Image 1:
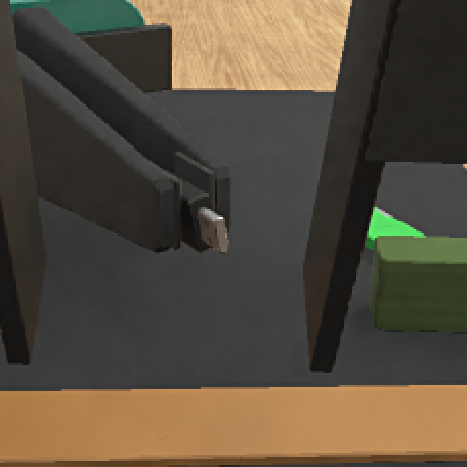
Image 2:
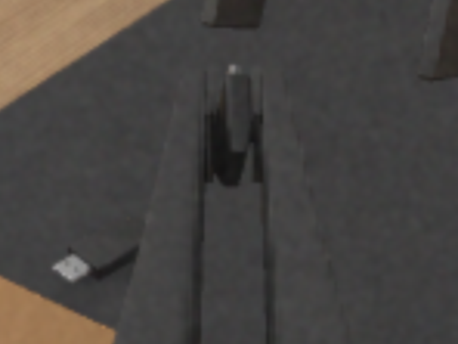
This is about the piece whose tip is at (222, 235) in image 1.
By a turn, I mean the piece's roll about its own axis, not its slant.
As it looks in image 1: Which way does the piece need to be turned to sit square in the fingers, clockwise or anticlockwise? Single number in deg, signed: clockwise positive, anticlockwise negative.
12

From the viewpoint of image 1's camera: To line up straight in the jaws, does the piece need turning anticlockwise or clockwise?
Clockwise

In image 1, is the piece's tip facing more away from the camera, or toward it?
Toward
